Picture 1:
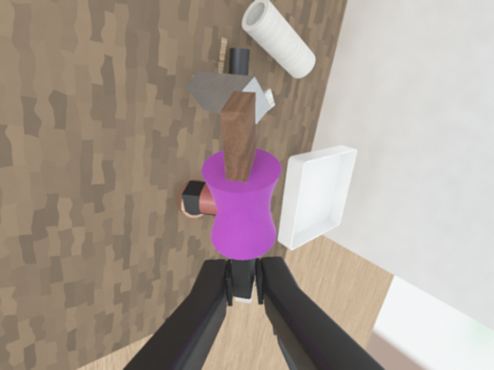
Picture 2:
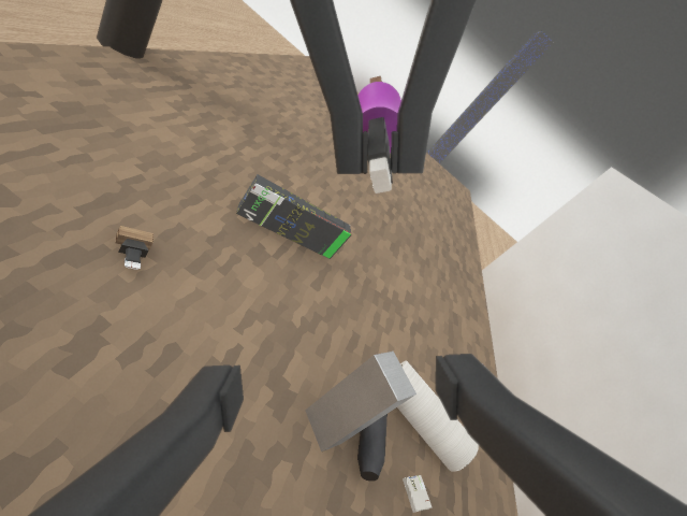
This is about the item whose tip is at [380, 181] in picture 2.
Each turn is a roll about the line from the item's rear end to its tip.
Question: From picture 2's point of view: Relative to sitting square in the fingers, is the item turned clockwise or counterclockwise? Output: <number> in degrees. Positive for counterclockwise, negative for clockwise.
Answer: 13
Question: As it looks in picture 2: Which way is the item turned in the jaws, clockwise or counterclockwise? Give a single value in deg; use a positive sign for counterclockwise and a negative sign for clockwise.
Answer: 13
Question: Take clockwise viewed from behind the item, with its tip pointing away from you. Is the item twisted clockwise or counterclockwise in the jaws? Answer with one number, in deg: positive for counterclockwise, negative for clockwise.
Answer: -13
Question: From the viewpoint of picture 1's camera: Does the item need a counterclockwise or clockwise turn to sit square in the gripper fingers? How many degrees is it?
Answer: Counterclockwise, 13 degrees
